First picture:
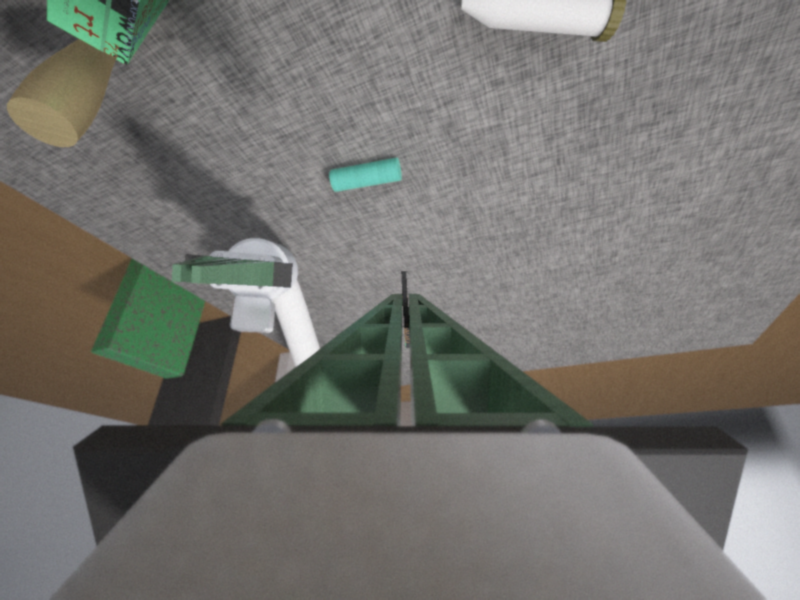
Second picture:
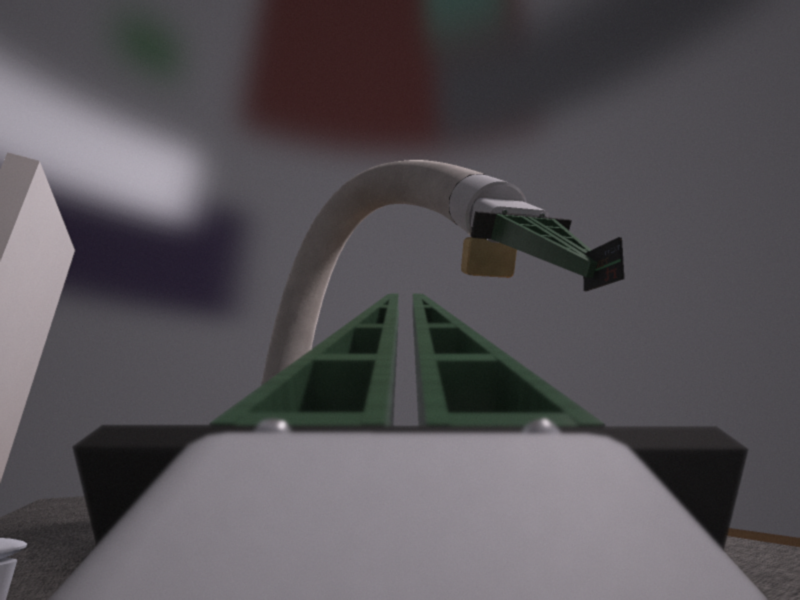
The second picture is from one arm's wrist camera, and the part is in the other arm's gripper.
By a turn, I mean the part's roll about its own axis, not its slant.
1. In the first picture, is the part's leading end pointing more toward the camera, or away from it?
away
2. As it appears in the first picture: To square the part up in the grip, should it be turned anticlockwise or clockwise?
clockwise
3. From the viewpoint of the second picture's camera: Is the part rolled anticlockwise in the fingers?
no
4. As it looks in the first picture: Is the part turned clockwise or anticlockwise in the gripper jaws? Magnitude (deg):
anticlockwise, 3 degrees
